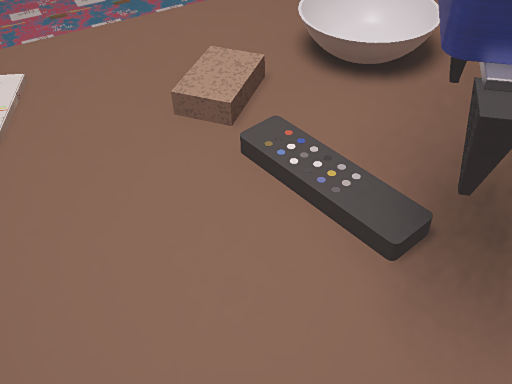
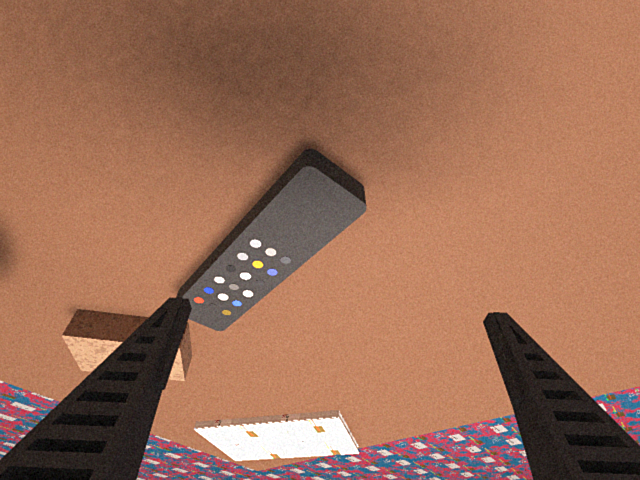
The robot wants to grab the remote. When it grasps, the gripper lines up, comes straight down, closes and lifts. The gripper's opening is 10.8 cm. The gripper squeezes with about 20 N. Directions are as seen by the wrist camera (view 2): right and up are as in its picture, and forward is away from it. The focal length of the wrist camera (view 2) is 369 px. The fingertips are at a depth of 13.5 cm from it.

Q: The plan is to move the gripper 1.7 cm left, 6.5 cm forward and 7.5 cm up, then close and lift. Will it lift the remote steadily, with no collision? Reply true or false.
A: false

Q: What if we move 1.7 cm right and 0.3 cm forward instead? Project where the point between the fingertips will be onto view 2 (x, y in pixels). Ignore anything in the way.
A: (383, 308)

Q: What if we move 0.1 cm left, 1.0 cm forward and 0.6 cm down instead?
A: (333, 319)
